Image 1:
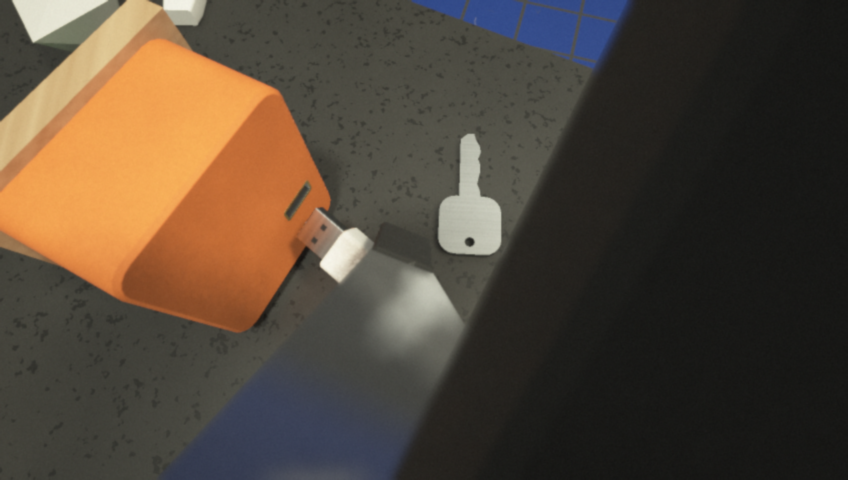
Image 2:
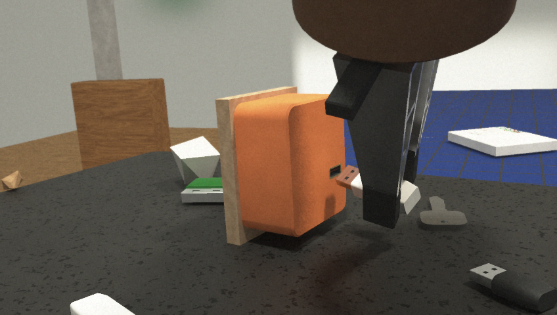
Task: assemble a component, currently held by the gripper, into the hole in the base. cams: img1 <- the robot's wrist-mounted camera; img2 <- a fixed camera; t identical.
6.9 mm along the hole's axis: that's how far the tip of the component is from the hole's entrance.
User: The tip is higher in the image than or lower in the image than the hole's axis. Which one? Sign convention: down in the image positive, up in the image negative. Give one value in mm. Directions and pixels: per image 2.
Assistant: +1.4
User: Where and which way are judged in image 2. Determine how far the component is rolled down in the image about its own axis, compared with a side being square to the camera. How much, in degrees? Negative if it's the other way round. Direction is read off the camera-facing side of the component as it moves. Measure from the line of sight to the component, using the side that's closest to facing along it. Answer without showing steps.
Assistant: -33.3
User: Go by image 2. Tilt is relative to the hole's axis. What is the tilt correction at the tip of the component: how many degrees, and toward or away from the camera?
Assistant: 9.4° toward the camera
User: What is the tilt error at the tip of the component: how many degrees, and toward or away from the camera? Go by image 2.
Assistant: 9.4° away from the camera
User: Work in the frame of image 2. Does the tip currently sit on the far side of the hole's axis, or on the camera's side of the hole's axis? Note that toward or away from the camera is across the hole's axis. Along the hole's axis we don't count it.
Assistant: camera's side
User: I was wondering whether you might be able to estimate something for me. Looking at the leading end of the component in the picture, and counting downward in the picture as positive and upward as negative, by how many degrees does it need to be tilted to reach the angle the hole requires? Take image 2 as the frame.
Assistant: +11.8°
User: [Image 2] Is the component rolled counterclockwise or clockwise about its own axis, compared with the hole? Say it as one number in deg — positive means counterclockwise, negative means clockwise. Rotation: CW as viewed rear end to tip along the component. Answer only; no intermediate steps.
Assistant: +32.5
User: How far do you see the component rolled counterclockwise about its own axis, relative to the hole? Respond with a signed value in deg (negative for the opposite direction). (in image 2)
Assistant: +32.5
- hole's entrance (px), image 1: (298,200)
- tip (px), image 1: (308,221)
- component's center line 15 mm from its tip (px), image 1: (344,251)
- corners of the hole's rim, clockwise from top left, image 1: (306,182), (310,188), (289,218), (285,213)
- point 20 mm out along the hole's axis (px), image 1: (351,227)
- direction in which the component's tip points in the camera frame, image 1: [-0.76, -0.64, 0.06]
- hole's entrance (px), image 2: (335,171)
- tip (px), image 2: (342,174)
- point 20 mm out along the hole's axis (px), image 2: (368,174)
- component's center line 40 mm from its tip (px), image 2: (404,197)
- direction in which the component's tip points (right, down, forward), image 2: [-0.68, -0.26, 0.68]
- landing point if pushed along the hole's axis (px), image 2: (331,173)
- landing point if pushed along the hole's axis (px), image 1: (290,212)
